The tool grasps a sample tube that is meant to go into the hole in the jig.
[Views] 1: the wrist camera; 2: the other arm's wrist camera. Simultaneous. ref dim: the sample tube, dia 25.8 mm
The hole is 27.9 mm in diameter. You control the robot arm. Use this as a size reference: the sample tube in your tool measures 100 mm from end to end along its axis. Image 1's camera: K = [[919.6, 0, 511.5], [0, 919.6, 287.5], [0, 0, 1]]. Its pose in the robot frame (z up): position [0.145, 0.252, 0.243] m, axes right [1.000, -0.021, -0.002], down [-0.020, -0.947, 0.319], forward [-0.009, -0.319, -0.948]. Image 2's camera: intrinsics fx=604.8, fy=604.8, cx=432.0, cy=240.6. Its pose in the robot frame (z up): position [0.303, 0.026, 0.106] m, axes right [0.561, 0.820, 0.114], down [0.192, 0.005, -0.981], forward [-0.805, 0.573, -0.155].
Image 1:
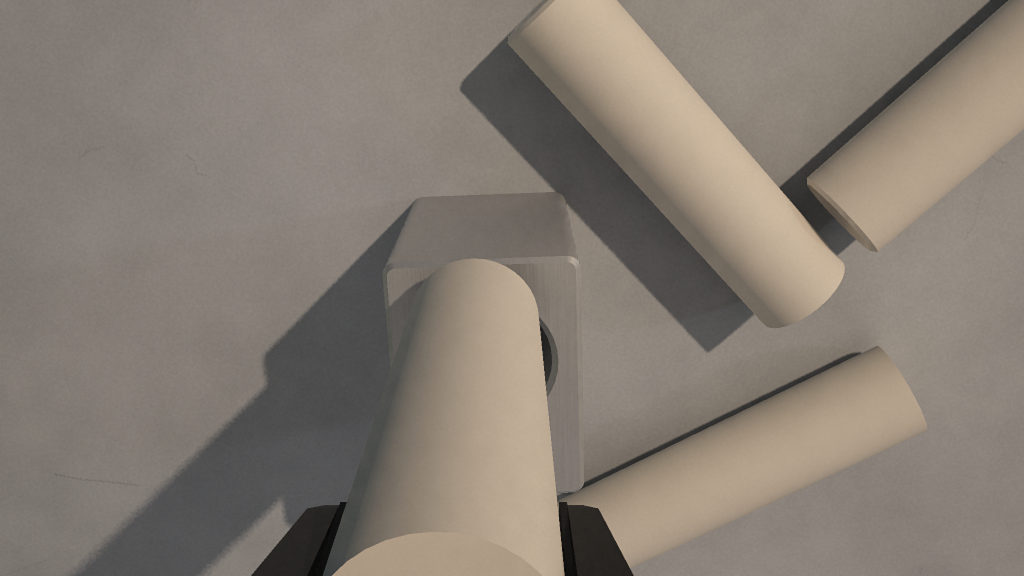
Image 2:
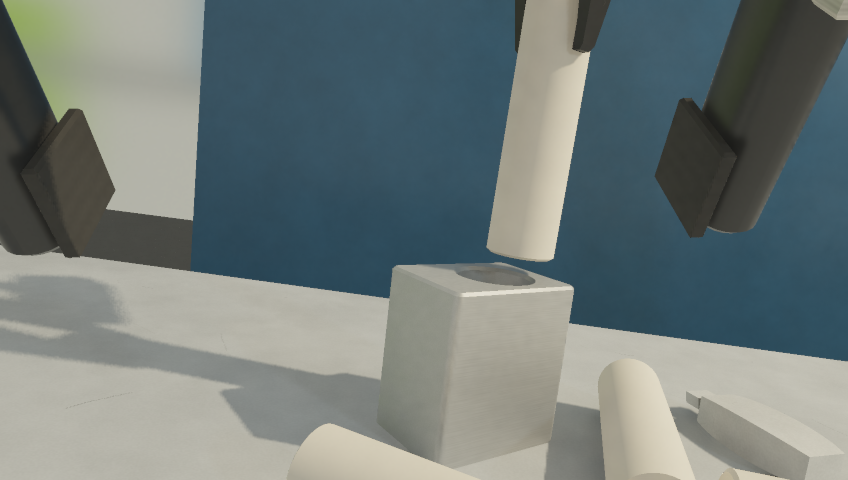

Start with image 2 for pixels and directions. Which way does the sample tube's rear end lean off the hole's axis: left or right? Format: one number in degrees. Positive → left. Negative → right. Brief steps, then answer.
Tip at (519, 254)
50 mm back along its center line: (541, 124)
If it were straight, that would be at (537, 123)
The difference has a component of 3.9 px right
At about 2.71 px/mm, that's 3.9 / 2.71 = 1.4 mm
Its rear end leans asin(1.4 / 50) = 2° that way, so its tip points left
So: -2
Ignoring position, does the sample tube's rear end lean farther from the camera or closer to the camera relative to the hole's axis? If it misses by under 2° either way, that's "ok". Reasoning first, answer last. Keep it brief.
If it were straight, the sample tube would be seen about 81° from end-on
It's seen about 82° from end-on
Its rear end leans 82 - 81 = 1° farther from the camera, so its tip points closer to the camera
So: ok
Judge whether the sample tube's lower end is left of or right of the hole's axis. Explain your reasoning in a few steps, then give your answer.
Tip at (519, 254), hole at (494, 275)
Gap along the axis ≈ 7.4 mm
Pushed straight in, it lands at (516, 273)
Its miss has a component of 21.6 px right
Scale that way ≈ 2.65 px/mm
Offset = 21.6 / 2.65 = 8.2 mm
So: right
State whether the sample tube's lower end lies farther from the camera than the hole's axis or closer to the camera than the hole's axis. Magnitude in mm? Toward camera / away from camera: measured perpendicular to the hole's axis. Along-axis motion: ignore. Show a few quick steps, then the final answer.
Image 2: tip at (519, 254), hole at (494, 275)
Image 1: tip at (474, 319), hole at (487, 363)
Let g be the gap along the axis, d the offset away from image 2's camera, and s the offset to the right in image 2
s ≈ 8.2 mm
In image 2 it looks 9.2 mm out along the axis: 0.98 g + 0.2 d = 9.2
In image 1 it looks -3.1 mm across the axis (right is positive): -0.79 d + 0.61 s = -3.1
Solving: g = 7.3 mm, d = 10.3 mm
So: 10.3 mm farther
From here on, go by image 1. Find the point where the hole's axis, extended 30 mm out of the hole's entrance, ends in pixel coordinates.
(482, 428)
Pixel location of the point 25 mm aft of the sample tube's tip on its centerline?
(469, 364)
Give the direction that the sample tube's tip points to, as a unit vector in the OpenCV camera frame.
[0.00, -0.29, 0.96]
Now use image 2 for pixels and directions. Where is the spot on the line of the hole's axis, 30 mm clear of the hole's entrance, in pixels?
(505, 195)
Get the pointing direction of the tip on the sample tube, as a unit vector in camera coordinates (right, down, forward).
[-0.15, 0.98, 0.14]
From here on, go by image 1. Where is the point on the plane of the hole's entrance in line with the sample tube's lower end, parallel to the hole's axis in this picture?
(476, 306)
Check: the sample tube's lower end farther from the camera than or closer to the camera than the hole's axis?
closer
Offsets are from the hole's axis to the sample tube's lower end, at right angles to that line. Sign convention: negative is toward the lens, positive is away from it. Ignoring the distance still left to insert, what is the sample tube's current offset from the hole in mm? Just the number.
-12.6
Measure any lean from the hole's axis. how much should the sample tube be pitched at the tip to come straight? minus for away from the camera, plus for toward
+2°
